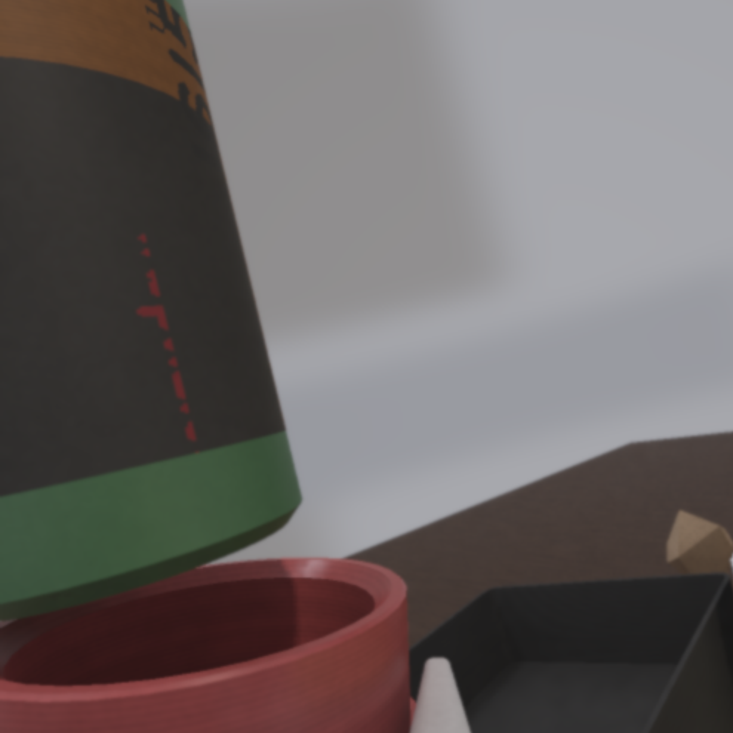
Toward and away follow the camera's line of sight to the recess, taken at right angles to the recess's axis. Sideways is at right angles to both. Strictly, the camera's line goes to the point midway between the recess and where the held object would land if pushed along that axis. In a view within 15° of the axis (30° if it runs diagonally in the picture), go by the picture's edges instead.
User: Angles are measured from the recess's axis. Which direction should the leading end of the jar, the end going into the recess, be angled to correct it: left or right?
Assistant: left
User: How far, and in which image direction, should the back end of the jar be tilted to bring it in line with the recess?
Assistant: 11° to the right
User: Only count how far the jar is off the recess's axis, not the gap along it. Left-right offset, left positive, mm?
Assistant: 6 mm
